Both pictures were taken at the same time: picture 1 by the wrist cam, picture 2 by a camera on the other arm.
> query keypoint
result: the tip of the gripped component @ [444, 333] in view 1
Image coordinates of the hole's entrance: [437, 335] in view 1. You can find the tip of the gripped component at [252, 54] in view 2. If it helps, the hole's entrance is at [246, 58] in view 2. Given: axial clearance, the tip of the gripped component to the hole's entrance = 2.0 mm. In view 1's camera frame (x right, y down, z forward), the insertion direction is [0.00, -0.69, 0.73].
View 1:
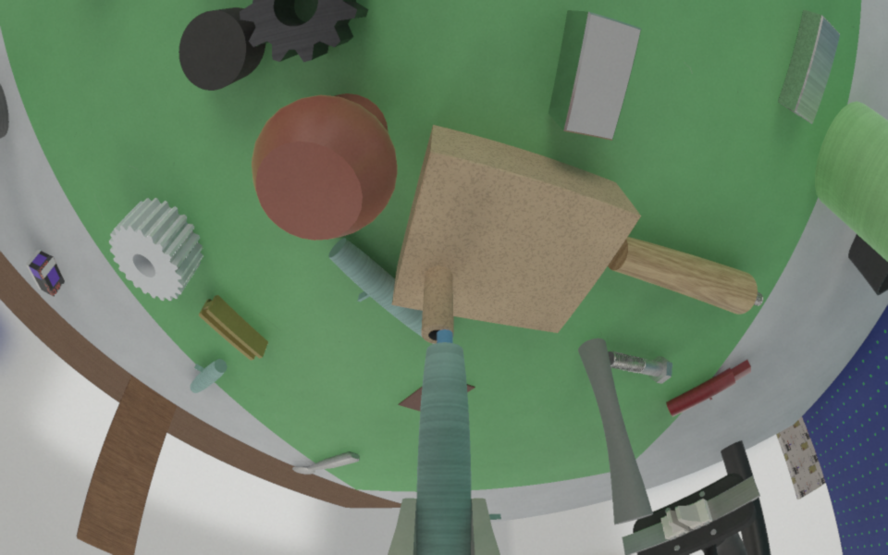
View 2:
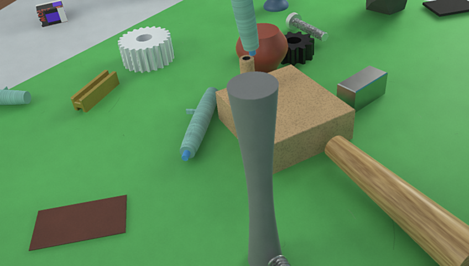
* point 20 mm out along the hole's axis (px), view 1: [436, 397]
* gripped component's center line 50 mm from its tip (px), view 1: [443, 522]
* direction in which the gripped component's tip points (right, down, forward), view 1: [0.01, -0.79, 0.62]
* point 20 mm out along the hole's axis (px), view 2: [244, 28]
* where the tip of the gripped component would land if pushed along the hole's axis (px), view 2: [252, 56]
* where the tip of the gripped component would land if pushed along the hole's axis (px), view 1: [444, 327]

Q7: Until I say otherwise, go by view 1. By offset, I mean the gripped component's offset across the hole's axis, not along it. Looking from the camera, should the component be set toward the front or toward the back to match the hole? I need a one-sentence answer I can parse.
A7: It should be set toward the back.

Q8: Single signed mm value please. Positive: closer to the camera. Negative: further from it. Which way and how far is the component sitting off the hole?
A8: 4

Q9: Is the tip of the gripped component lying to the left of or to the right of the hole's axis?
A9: right

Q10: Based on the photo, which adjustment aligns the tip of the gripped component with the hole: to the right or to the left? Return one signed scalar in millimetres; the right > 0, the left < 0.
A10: -2

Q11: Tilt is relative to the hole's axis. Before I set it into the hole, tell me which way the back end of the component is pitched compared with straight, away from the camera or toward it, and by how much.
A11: Away from the camera by 9°

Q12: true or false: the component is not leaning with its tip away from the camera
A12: true
